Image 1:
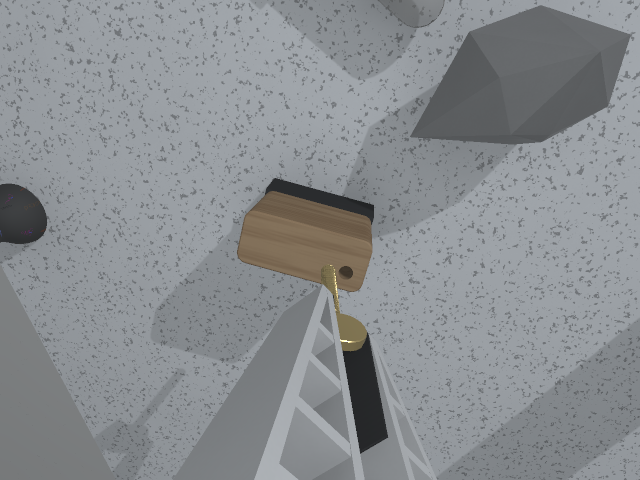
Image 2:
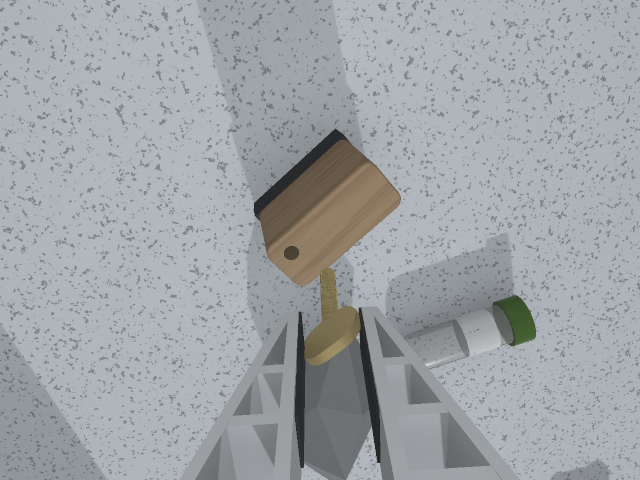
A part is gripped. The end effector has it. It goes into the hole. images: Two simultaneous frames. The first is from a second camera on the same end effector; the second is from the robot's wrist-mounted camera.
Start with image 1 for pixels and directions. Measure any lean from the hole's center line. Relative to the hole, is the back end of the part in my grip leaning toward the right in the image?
Yes
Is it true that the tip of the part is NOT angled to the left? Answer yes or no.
no
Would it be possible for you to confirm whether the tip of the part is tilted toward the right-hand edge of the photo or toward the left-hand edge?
It is tilted toward the left-hand edge.
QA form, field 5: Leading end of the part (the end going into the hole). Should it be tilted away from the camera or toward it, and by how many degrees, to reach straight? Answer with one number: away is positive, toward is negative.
6°
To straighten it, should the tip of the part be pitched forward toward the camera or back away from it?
The tip should be pitched back away from the camera.
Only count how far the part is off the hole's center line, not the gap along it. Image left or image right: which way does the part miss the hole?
Image left
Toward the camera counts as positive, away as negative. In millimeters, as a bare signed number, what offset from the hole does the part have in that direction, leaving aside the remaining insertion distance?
8.2
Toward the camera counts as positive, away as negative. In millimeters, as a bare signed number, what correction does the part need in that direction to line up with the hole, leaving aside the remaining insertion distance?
-8.2
